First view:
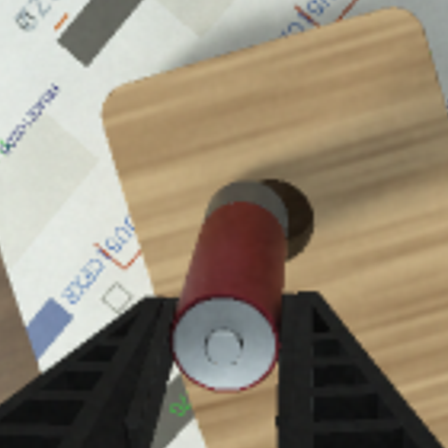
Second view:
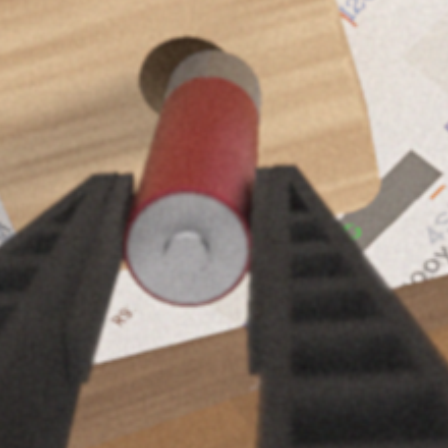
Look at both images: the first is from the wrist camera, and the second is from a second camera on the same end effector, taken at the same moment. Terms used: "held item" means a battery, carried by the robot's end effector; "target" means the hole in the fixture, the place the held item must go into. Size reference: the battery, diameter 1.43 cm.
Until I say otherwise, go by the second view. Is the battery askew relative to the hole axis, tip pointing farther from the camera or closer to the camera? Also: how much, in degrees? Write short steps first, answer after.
Tip at (214, 94)
50 mm back along its center line: (187, 249)
If it were straight, that would be at (198, 314)
The difference has a component of 59.9 px closer to the camera
At about 7.55 px/mm, that's 59.9 / 7.55 = 7.9 mm
Its back end leans asin(7.9 / 50) = 9° that way, so its tip points farther from the camera
Answer: Farther, 9 deg

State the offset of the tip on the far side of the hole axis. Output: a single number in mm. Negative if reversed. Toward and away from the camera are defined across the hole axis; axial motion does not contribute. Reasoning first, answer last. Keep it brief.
Tip at (214, 94), hole at (188, 80)
Gap along the axis ≈ 2.8 mm
Pushed straight in, it lands at (215, 85)
Its miss has a component of 2.8 px farther from the camera
Scale that way ≈ 5.76 px/mm
Offset = 2.8 / 5.76 = 0.5 mm
Answer: +0.5

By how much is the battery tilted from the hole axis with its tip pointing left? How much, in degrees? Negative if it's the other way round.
-2
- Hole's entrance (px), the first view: (271, 222)
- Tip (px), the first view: (246, 219)
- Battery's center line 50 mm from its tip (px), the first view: (224, 345)
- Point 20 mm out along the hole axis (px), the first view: (264, 243)
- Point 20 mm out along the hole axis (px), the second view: (179, 149)
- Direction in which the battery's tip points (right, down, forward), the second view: [-0.02, -0.20, 0.98]
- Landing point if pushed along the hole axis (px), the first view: (247, 216)
